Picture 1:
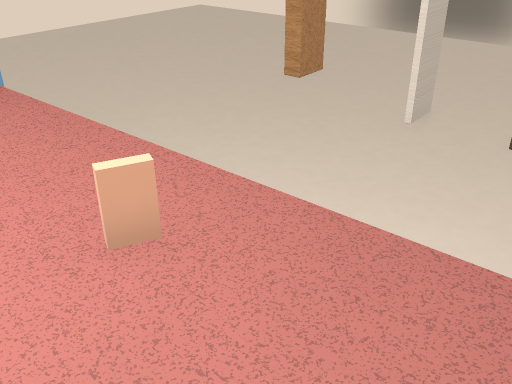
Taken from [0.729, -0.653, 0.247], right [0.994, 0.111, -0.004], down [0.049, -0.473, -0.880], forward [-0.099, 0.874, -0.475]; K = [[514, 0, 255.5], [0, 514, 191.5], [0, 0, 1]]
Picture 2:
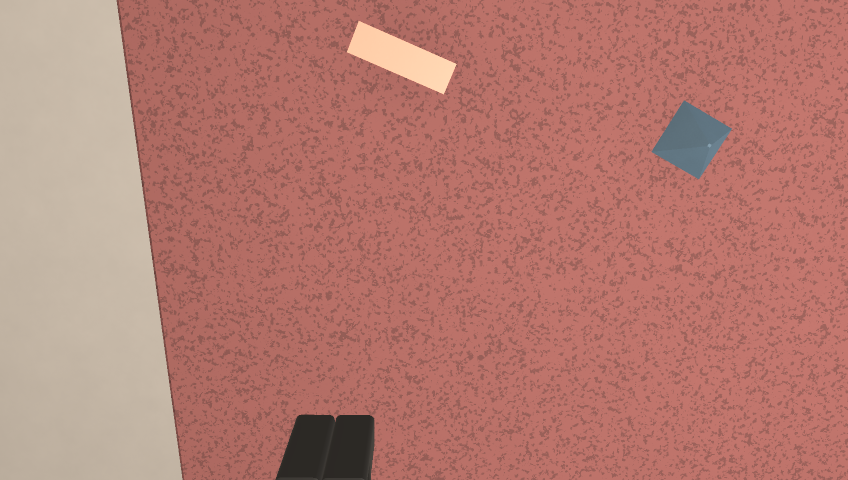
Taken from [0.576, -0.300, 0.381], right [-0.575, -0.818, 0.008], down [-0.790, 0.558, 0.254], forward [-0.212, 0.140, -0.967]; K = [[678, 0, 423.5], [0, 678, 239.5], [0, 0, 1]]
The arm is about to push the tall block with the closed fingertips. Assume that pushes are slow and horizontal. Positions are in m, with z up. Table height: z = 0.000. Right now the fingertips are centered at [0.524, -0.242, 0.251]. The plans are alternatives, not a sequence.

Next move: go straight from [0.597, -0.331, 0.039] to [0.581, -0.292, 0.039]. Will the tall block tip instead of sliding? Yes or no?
Yes

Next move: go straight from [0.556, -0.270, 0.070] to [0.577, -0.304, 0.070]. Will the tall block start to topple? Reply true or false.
true
